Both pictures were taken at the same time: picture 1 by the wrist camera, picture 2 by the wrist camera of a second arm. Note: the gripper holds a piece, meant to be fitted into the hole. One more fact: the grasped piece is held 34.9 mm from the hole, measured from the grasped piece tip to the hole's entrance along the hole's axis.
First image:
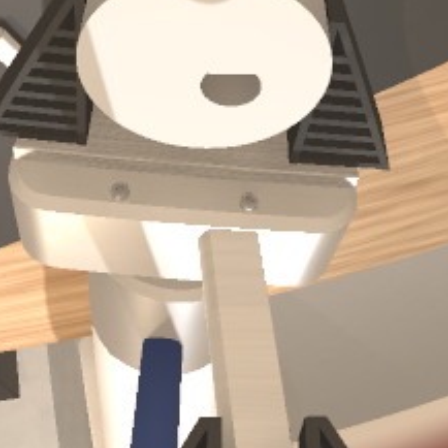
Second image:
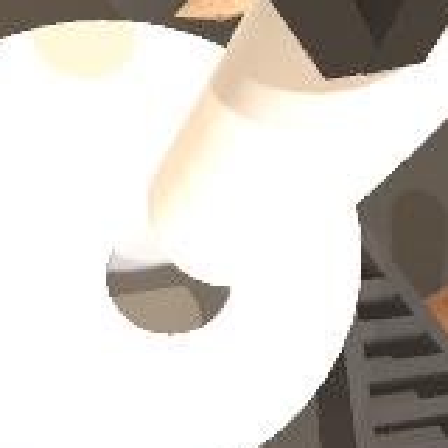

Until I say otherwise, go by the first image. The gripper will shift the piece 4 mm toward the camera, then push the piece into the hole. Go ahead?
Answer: No. Swing the piece's back end 7 degrees left, pivoting on its leading end. Roll it 18 degrees counterclockwise, as seen from its back end. Then make that move, and guide it straight in.

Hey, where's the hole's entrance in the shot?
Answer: (231, 86)

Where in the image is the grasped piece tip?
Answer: (227, 237)

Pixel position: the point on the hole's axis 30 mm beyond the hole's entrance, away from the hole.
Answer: (230, 204)

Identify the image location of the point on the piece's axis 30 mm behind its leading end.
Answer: (248, 386)

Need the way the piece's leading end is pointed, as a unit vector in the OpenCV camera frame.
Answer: [-0.11, -0.72, 0.69]

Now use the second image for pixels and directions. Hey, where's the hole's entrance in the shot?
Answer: (170, 274)

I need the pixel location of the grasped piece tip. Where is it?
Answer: (227, 209)

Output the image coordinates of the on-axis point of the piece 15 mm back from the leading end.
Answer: (298, 123)

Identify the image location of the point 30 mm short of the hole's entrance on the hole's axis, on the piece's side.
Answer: (211, 179)

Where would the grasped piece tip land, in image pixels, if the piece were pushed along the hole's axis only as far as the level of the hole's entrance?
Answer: (173, 312)

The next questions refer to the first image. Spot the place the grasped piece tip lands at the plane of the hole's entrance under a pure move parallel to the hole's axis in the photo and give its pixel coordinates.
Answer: (229, 99)
